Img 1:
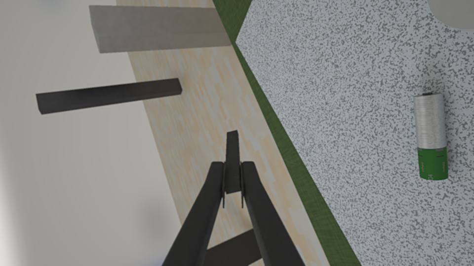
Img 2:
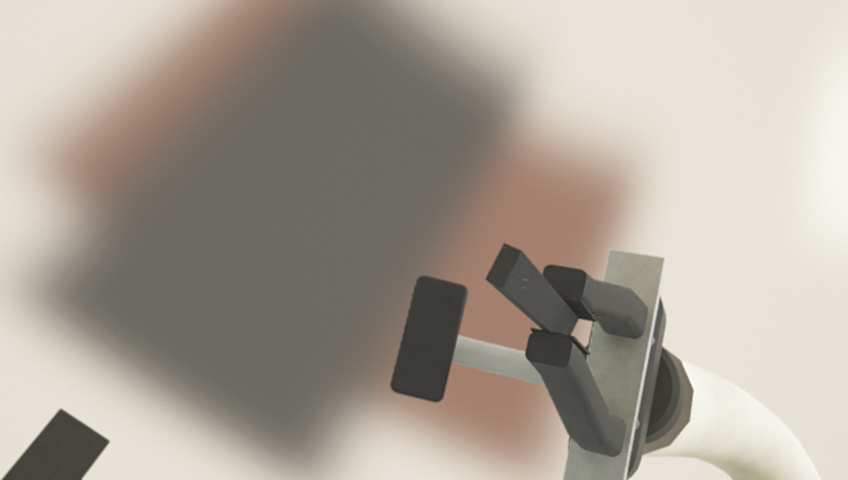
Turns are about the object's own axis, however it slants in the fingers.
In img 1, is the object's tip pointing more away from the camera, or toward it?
Away

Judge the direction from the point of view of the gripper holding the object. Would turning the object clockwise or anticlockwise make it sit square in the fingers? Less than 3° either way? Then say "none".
Clockwise
